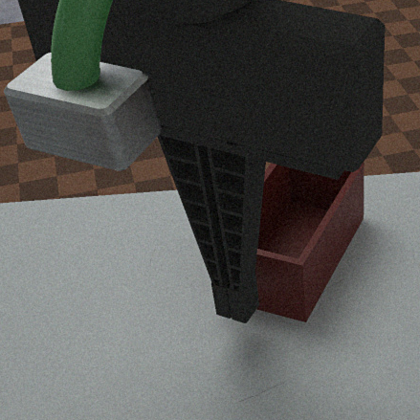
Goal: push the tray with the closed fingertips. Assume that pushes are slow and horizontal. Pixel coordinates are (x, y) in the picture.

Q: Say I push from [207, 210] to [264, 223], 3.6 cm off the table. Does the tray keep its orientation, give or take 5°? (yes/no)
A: no
